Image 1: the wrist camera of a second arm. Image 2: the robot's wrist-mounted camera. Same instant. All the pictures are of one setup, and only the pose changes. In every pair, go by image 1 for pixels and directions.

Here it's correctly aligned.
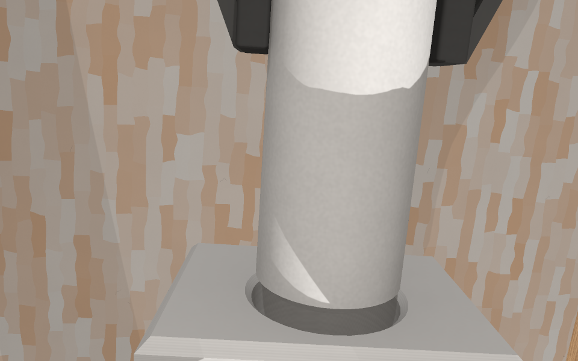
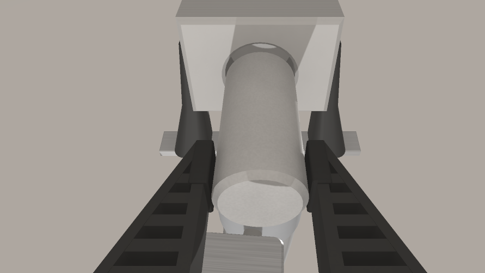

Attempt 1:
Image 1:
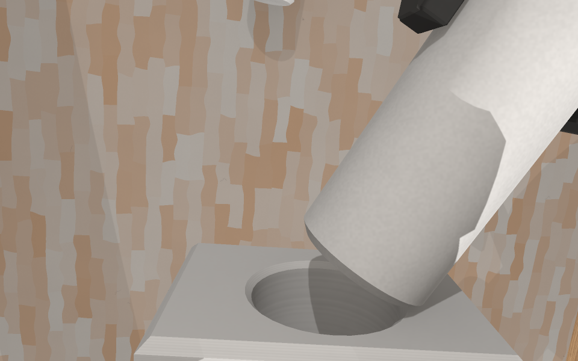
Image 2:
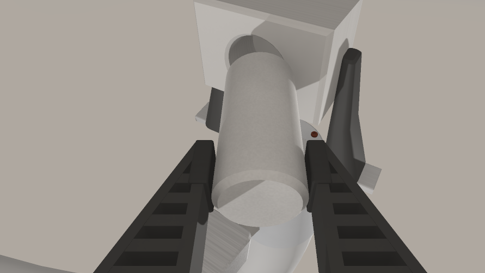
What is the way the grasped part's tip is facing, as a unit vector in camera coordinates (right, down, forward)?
[-0.55, 0.82, 0.18]

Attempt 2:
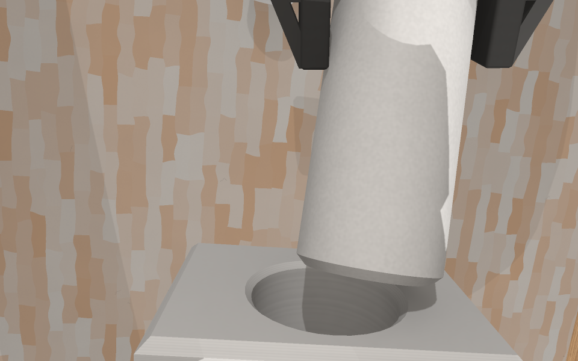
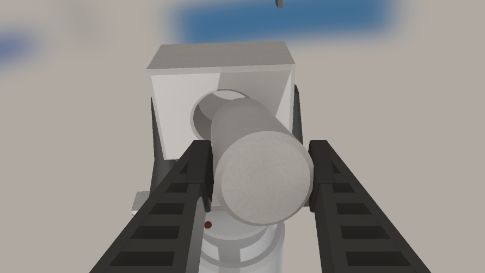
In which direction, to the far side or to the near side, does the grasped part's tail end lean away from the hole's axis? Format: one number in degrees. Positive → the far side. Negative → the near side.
17
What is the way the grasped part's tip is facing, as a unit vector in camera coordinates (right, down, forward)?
[-0.15, 0.99, -0.08]
